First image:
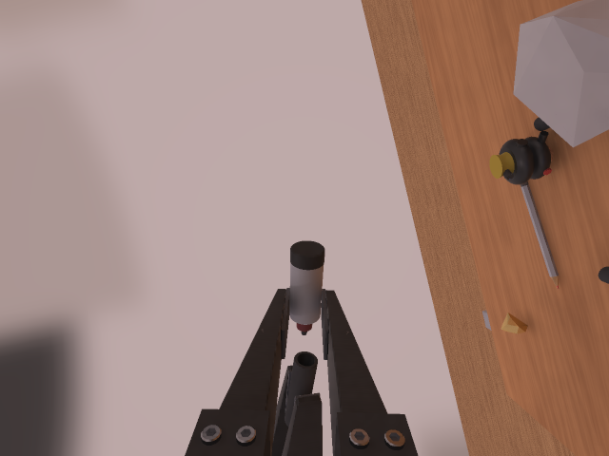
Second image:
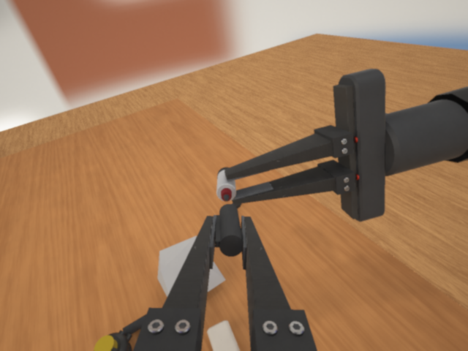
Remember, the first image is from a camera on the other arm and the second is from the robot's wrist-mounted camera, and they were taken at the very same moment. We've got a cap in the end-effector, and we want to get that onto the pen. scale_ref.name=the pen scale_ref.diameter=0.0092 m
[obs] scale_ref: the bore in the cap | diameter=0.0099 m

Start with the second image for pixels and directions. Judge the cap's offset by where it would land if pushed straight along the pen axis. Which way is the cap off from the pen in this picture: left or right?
right
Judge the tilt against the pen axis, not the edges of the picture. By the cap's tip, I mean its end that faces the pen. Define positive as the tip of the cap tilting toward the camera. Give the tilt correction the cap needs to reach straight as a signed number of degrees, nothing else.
6
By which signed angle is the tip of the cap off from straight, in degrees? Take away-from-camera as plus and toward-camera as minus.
+6°
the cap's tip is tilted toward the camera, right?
no
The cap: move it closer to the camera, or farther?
Closer
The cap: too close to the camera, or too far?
Too far
